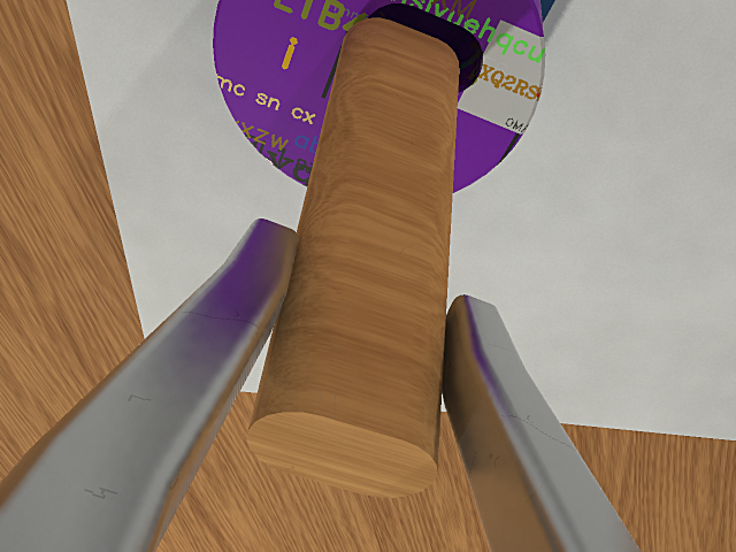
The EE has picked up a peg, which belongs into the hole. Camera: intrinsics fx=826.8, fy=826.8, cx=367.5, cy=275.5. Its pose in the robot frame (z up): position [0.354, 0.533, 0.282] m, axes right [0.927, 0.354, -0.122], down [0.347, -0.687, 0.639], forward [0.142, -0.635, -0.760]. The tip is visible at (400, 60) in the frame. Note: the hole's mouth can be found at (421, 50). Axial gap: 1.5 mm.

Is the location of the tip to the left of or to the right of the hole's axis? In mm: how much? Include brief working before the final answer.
Tip at (400, 60), hole at (421, 50)
Gap along the axis ≈ 1.5 mm
Pushed straight in, it lands at (401, 57)
Its miss has a component of 19.2 px left
Scale that way ≈ 3.72 px/mm
Offset = 19.2 / 3.72 = 5.2 mm
So: 5.2 mm left
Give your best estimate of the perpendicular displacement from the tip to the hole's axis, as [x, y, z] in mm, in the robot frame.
[4.4, 4.1, 0.0]
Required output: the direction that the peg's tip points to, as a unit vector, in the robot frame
[-0.05, 0.09, -0.99]
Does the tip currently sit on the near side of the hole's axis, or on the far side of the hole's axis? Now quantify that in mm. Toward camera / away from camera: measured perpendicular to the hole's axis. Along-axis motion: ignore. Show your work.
Tip at (400, 60), hole at (421, 50)
Gap along the axis ≈ 1.5 mm
Pushed straight in, it lands at (401, 57)
Its miss has a component of 10.5 px to the far side
Scale that way ≈ 3.48 px/mm
Offset = 10.5 / 3.48 = 3.0 mm
So: 3.0 mm to the far side
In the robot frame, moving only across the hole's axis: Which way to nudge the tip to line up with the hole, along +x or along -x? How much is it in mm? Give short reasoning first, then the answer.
Move right ≈ 5.2 mm, along [0.98, 0.22, 0.00]
Move to the far side ≈ -3.0 mm, along [0.22, -0.98, 0.00]
x: 5.2 × 0.98 + -3.0 × 0.22 = 4.4 mm
So: 4.4 mm +x
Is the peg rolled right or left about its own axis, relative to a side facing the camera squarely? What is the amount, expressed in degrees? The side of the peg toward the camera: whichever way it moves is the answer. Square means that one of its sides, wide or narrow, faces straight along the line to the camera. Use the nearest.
15 deg right
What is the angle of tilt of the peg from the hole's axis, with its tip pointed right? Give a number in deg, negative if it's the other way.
-2
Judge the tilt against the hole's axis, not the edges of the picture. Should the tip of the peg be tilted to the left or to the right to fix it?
The tip should be tilted to the right.
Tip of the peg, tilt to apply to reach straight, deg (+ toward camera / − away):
-6°
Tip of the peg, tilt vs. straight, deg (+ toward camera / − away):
6°
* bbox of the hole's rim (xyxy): [361, 3, 483, 95]
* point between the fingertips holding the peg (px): (367, 292)
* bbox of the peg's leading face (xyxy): [342, 18, 458, 99]
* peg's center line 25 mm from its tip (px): (392, 114)
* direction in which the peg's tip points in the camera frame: [0.11, -0.72, 0.69]
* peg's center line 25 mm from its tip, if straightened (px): (391, 104)
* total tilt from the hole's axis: 6 deg
